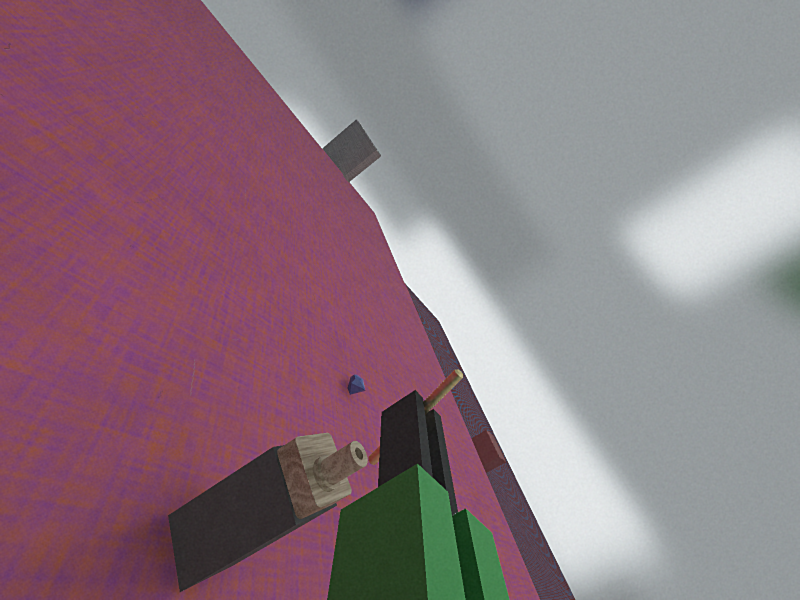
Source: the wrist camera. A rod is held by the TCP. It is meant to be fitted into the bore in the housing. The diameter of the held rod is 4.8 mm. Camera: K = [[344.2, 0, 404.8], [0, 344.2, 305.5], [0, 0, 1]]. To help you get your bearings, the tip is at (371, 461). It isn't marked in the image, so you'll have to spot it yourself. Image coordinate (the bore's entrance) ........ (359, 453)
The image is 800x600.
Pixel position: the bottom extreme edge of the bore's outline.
(362, 459)
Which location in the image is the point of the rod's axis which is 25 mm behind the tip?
(404, 427)
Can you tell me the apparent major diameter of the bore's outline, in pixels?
13 px
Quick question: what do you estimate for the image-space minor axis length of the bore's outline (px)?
6 px
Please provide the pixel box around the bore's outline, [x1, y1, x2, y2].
[355, 447, 363, 459]
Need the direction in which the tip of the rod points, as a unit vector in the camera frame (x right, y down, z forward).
[-0.64, 0.73, 0.26]
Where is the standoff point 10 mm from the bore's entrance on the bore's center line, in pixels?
(374, 444)
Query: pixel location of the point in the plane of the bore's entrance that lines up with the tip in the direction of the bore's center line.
(353, 471)
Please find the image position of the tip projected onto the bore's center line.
(375, 443)
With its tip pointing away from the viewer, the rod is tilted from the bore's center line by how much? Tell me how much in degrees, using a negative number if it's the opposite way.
+8
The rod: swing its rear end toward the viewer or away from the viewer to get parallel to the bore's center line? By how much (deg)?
Away, 8°
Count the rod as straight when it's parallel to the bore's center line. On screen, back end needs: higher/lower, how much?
Lower, 12°
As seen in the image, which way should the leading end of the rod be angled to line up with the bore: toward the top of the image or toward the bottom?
top
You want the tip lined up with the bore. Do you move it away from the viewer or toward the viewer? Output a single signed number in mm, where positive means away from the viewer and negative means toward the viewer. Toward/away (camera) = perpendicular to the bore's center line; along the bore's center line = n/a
+12
